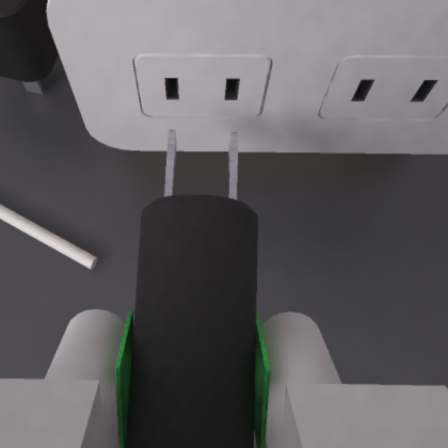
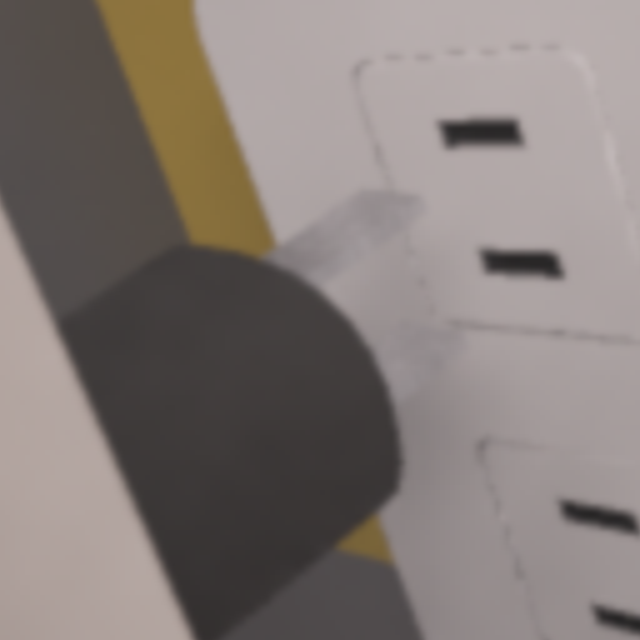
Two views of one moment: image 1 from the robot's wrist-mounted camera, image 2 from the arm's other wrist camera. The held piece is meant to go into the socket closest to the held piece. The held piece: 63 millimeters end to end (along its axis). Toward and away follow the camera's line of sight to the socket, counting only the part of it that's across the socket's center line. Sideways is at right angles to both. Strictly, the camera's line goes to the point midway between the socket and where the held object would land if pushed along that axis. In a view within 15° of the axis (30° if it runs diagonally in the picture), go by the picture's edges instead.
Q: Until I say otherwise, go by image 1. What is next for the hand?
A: Tilt the held piece's tail end 9 degrees to the near side, pivoting on its tip. Shift the held piece 1.8 mm to the near side. Then slide it straight in.
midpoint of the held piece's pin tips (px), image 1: (203, 136)
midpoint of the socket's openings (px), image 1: (201, 89)
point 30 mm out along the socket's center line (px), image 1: (200, 220)
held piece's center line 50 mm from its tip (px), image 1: (192, 385)
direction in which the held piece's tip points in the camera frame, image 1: [0.05, -0.98, 0.20]
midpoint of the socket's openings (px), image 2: (500, 199)
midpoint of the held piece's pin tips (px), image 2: (418, 266)
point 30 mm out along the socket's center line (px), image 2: (295, 401)
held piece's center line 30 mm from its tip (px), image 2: (148, 462)
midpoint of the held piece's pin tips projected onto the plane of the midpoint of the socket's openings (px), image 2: (483, 203)
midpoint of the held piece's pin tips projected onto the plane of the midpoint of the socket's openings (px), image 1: (203, 94)
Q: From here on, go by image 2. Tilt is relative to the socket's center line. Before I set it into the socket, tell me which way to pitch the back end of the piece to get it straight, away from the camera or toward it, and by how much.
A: Toward the camera by 6°
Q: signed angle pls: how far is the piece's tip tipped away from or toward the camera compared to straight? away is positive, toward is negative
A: -6°
